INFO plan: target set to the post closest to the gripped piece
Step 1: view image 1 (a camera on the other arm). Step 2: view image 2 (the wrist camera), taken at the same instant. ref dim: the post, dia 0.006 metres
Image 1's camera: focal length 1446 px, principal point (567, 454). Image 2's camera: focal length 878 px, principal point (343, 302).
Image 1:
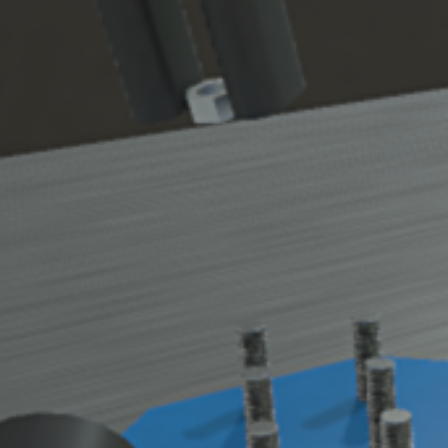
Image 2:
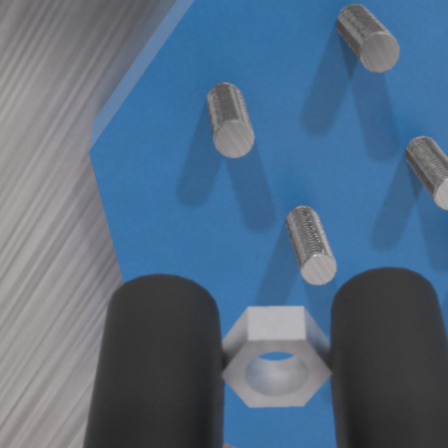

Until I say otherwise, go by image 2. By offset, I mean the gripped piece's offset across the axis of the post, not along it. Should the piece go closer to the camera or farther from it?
Closer
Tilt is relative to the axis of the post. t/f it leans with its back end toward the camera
false
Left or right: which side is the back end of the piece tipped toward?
Left
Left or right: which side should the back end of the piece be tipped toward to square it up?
Right
